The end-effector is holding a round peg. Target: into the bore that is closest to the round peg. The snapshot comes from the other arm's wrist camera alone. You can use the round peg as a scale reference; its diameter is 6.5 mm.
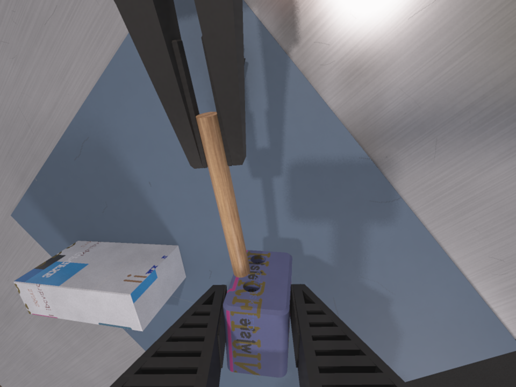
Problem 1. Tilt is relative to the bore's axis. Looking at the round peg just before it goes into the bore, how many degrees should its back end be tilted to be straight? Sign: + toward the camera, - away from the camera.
-6.2°
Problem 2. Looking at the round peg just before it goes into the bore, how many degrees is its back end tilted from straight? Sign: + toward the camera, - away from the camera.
+6.2°
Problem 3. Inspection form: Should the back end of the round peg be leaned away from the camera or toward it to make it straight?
The back end should be leaned 6.2° away from the camera.
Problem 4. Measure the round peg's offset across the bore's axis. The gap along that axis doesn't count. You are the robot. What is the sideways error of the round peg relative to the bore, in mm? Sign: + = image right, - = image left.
-3.7 mm
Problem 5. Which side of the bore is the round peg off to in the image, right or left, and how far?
Left, 3.7 mm
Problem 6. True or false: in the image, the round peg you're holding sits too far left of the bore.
True
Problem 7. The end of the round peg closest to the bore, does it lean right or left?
It leans right.
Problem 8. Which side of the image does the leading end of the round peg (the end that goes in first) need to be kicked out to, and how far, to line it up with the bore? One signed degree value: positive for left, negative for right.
7.7°
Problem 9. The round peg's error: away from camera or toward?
Toward the camera.
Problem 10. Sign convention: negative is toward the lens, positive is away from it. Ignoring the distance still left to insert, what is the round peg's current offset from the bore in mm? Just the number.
-1.1
